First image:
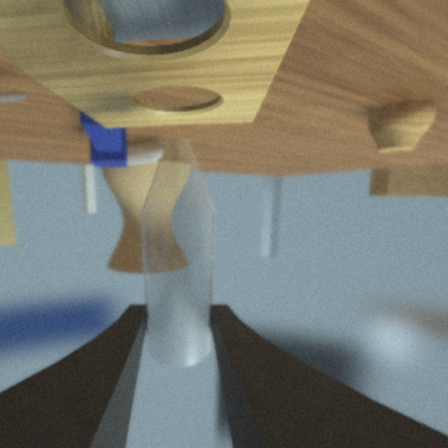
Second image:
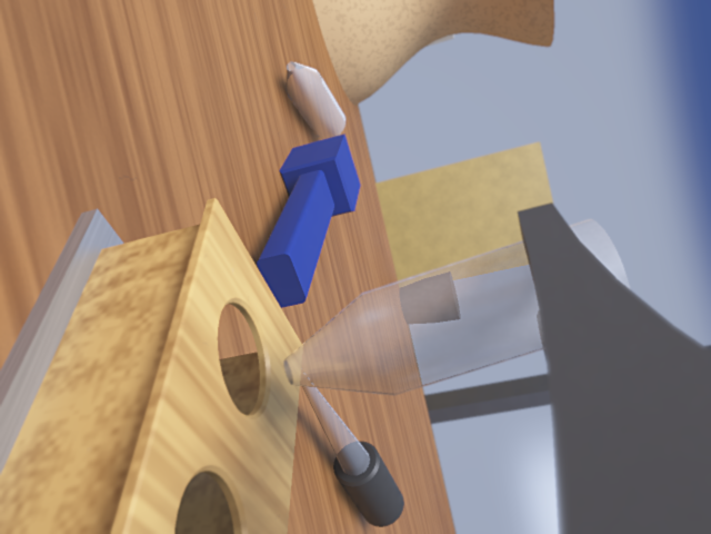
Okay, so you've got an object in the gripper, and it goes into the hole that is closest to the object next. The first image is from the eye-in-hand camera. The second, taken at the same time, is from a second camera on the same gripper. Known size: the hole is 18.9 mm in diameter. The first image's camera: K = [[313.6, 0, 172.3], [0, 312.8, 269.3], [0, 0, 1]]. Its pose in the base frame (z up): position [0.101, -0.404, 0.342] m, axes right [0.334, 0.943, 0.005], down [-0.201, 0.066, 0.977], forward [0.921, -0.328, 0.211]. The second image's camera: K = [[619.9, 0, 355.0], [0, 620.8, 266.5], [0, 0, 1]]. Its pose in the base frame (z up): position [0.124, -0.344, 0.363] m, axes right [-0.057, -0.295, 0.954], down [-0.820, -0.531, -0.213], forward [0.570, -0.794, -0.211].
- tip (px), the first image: (177, 138)
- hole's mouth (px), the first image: (176, 102)
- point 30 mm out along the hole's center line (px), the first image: (176, 241)
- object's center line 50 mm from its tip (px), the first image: (178, 345)
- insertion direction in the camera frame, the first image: [-0.01, -0.98, -0.21]
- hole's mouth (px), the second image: (246, 357)
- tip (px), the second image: (288, 372)
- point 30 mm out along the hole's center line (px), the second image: (423, 322)
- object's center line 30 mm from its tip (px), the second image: (474, 313)
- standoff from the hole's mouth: 8.3 mm
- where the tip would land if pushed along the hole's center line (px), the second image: (239, 381)
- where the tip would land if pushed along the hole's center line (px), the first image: (177, 94)

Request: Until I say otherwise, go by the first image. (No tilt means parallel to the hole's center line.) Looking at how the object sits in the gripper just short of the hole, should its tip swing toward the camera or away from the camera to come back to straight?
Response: Its tip should swing 9° away from the camera.

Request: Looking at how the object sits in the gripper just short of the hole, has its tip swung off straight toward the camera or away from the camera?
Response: Its tip has swung 9° toward the camera.

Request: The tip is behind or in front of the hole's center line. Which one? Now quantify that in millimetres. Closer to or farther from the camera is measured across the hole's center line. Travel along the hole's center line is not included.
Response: in front, 5.5 mm

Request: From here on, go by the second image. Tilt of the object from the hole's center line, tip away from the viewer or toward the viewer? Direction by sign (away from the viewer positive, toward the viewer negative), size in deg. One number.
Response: -7

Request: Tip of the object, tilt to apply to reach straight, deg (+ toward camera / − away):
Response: -7°

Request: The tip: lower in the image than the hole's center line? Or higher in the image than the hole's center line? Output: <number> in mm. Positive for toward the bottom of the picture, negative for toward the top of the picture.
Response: 3.6

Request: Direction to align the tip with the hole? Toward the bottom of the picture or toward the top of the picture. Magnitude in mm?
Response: up, 3.6 mm

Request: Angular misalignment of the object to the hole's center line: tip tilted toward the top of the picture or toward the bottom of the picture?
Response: down

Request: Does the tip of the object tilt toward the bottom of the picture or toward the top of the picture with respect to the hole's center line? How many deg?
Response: down, 6°
